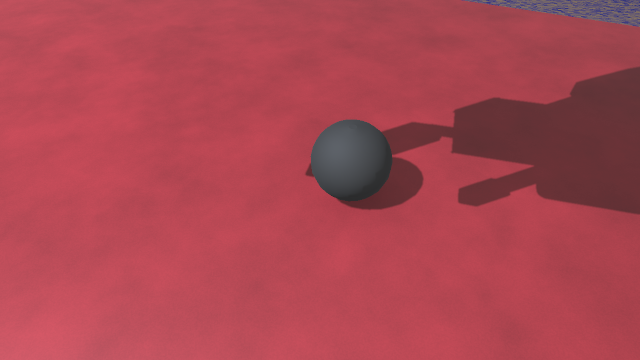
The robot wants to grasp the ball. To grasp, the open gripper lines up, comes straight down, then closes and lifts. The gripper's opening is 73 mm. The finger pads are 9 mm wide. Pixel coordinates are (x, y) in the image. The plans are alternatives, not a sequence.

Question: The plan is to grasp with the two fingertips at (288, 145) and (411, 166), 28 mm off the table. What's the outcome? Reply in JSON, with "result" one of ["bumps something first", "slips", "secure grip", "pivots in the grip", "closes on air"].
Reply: {"result": "secure grip"}

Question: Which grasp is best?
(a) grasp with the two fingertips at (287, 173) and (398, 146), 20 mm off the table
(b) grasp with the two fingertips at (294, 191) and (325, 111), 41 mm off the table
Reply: (a)

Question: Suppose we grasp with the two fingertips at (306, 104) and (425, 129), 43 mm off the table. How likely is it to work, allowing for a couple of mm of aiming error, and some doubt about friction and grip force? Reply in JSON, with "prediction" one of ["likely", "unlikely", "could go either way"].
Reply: {"prediction": "unlikely"}

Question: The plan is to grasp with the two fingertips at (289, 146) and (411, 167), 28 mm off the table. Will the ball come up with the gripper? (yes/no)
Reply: yes

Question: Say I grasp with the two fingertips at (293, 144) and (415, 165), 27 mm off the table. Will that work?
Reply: Yes.
